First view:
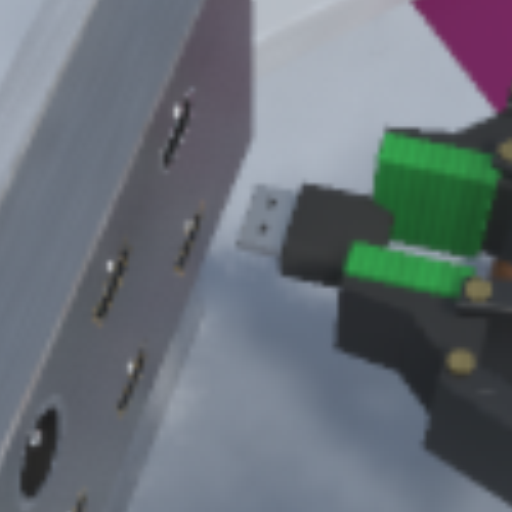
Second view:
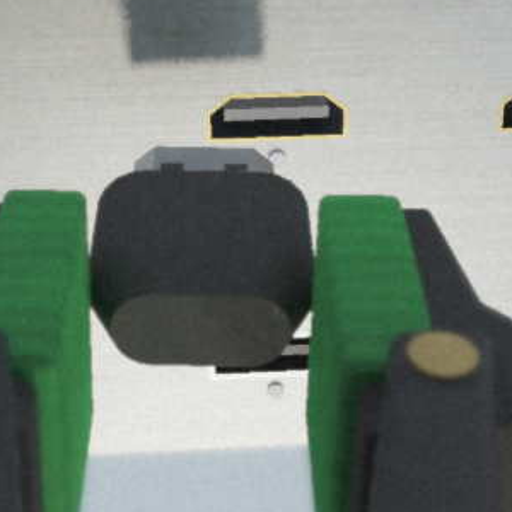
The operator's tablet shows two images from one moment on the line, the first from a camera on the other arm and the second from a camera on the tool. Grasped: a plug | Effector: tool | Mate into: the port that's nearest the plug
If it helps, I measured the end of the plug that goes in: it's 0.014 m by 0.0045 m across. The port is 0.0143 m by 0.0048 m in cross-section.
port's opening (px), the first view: (189, 242)
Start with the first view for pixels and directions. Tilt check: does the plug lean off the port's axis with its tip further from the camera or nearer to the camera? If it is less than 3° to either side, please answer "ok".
ok
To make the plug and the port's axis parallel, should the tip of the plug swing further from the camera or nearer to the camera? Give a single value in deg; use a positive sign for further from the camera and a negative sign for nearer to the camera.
2
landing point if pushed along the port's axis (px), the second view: (200, 124)
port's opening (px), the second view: (277, 116)
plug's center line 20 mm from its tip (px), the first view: (346, 240)
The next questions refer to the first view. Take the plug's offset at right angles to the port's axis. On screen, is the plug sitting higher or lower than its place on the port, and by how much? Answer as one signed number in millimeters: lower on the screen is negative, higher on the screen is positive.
+7.1 mm
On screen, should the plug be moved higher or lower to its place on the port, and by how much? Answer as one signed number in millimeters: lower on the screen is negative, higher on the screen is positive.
-7.1 mm
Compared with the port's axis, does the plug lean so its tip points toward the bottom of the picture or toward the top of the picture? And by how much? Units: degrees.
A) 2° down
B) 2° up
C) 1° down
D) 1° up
A
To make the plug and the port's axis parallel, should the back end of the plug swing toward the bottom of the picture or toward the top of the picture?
down
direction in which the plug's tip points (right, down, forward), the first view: [-0.96, -0.24, 0.12]
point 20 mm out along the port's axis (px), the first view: (288, 269)
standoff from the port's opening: 8.9 mm
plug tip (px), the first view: (246, 218)
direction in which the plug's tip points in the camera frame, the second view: [-0.01, -0.46, 0.89]
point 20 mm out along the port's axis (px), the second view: (296, 215)
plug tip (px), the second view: (204, 165)
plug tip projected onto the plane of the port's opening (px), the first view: (202, 207)
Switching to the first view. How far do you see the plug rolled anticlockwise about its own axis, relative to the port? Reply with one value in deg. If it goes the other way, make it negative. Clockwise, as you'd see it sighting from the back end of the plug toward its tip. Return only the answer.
-2
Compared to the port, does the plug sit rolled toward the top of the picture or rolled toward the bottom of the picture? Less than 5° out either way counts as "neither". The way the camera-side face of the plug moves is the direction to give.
neither
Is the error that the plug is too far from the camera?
Yes
